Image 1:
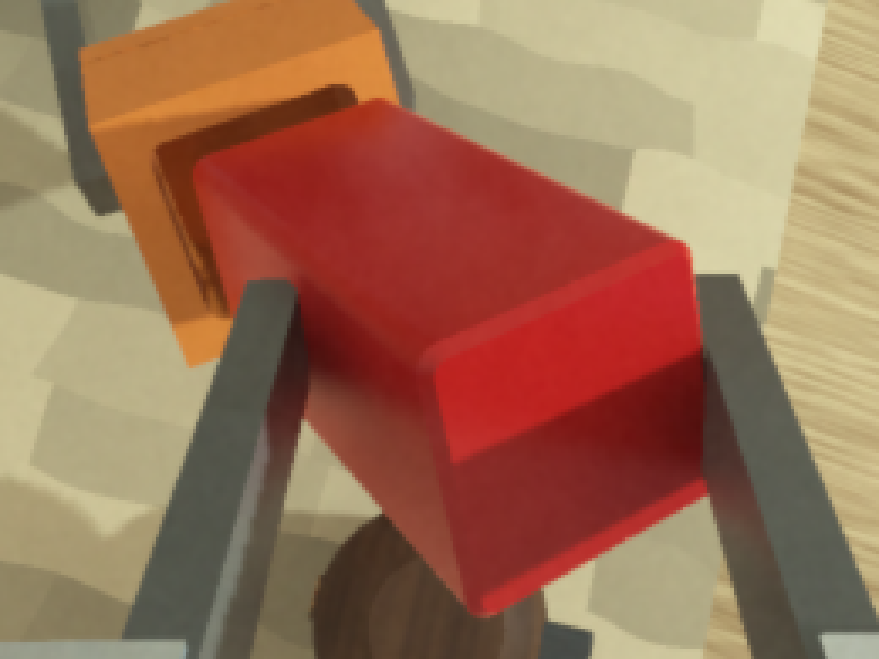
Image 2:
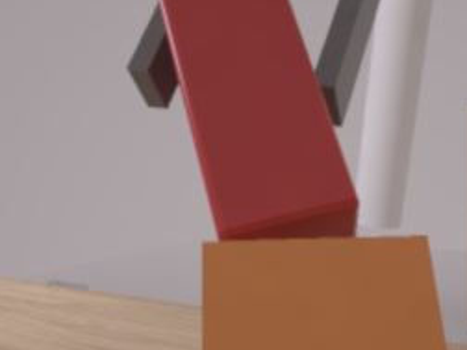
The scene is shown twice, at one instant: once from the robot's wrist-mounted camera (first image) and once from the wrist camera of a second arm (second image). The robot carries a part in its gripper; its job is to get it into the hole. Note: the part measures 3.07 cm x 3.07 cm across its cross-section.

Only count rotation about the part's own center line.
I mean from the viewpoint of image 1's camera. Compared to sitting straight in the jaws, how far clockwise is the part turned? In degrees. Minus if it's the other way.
-10
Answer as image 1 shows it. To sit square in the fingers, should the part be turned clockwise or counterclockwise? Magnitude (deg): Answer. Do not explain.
Clockwise, 10°
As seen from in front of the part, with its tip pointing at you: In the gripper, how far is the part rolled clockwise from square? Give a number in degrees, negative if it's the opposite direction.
10
